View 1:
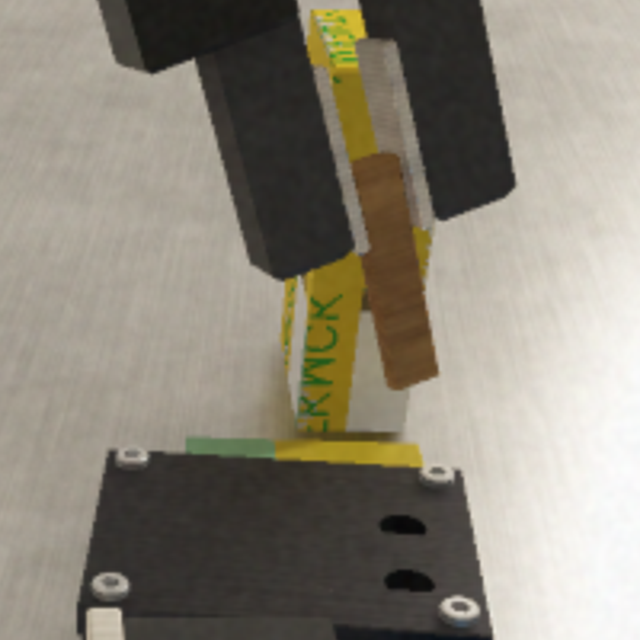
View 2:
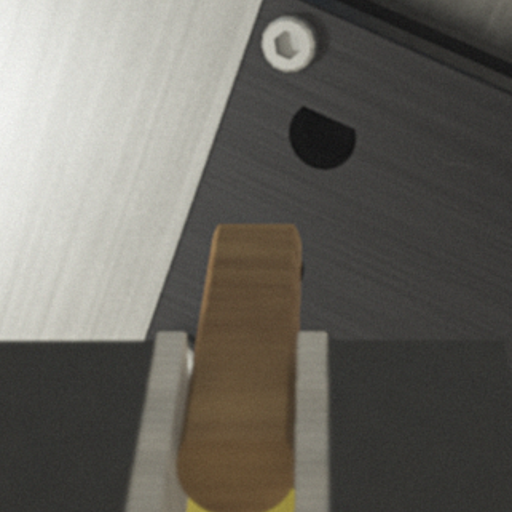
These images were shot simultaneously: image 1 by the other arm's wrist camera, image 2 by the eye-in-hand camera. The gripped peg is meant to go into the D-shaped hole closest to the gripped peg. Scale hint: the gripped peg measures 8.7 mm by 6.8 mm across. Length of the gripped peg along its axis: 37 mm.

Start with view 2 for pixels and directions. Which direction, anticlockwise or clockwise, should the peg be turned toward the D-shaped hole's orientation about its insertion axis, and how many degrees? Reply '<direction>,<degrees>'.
clockwise,20
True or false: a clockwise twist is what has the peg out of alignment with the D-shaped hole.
False
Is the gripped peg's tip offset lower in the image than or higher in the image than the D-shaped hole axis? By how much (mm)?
lower, 1 mm
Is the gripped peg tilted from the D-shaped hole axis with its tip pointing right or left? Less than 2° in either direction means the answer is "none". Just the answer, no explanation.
left
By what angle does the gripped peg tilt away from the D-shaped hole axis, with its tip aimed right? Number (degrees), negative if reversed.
-16
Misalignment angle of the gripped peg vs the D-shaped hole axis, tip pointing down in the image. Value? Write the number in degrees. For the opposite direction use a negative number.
-6
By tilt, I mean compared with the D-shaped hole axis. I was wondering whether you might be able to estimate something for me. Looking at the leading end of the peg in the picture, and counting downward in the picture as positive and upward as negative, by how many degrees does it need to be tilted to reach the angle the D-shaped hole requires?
+6°
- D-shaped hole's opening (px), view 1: (409, 583)
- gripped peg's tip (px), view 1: (412, 378)
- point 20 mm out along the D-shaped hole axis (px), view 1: (424, 487)
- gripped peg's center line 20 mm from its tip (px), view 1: (390, 267)
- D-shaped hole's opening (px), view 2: (322, 135)
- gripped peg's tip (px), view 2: (256, 247)
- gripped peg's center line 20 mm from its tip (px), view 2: (247, 348)
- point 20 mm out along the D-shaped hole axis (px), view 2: (274, 177)
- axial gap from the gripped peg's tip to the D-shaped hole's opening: 41 mm
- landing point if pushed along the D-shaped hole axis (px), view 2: (358, 145)
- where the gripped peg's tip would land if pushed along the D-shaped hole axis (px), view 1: (382, 583)
